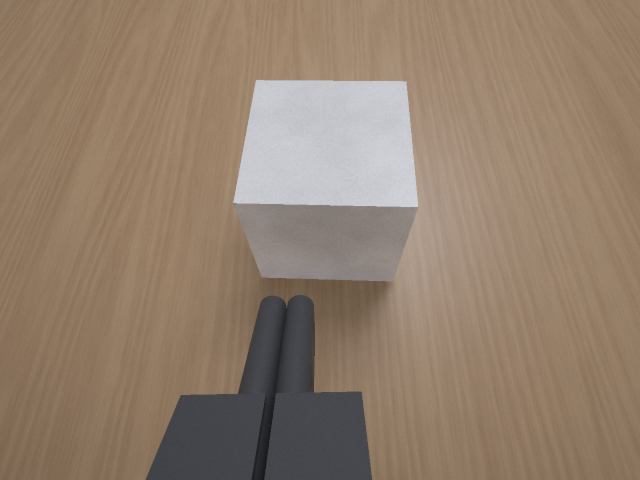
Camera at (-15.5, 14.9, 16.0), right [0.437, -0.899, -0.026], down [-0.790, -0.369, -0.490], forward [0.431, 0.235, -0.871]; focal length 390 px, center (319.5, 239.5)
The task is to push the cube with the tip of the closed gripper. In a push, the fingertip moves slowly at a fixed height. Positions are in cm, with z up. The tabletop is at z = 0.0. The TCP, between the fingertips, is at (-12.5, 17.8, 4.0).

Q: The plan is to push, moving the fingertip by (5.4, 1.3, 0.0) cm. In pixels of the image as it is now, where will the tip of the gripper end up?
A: (324, 180)

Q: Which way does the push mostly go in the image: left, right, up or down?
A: up

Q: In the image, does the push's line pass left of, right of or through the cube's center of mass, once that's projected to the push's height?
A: Through it

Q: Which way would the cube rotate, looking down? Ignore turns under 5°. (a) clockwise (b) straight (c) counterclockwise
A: b
